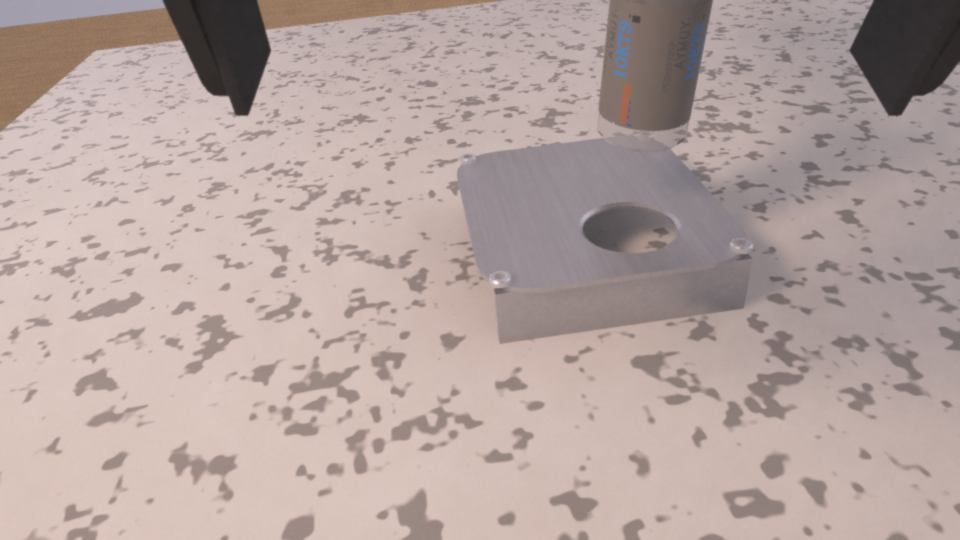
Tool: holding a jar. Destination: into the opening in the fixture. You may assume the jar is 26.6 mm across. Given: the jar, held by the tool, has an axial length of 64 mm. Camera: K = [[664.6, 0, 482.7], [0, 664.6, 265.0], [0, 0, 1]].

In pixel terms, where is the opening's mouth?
(629, 226)
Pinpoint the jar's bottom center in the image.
(640, 135)
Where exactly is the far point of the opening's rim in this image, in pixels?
(630, 203)
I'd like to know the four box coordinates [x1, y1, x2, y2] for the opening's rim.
[582, 203, 677, 250]
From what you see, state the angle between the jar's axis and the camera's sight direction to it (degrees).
65
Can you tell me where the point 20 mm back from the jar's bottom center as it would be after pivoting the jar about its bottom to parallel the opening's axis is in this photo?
(644, 69)
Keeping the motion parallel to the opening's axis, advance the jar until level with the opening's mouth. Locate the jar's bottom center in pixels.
(636, 206)
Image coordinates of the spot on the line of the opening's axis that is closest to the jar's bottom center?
(632, 153)
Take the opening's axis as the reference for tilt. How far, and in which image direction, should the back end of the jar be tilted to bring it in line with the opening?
5° to the left
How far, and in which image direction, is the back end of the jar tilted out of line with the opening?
5° to the right
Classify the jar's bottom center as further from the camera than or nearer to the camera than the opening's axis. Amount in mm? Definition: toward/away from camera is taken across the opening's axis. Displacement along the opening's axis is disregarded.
12.7 mm further
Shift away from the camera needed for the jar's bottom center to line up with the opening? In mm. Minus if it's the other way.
-12.7
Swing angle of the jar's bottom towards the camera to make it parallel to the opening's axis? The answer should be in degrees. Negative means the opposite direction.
2
